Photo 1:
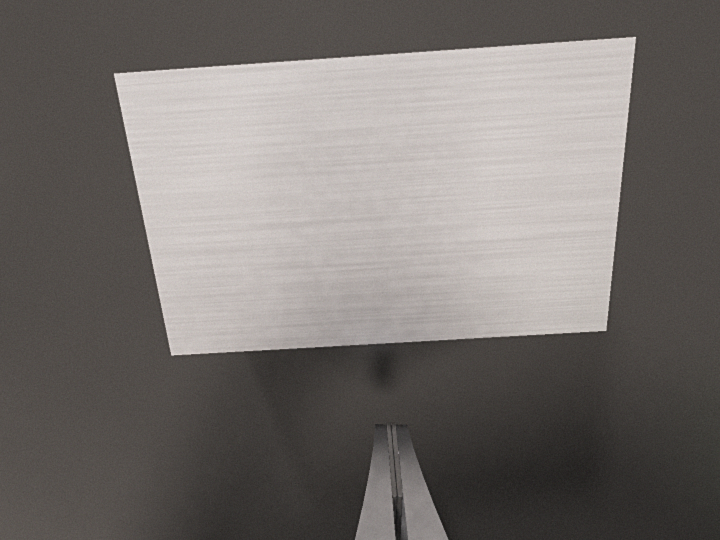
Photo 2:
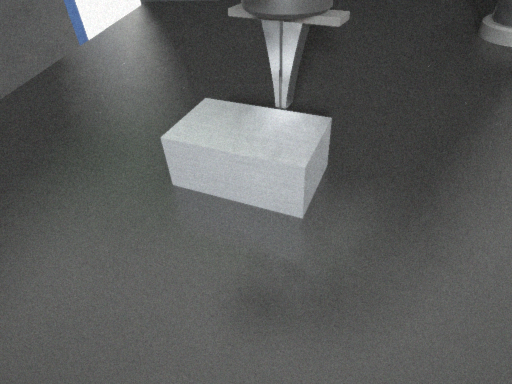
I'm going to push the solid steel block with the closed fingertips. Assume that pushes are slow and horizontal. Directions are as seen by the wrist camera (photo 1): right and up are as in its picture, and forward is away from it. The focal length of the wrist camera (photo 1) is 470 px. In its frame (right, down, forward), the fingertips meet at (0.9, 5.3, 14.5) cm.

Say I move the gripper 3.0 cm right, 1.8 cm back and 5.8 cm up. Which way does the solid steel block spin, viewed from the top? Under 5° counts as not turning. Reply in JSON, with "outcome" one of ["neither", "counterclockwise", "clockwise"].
{"outcome": "counterclockwise"}
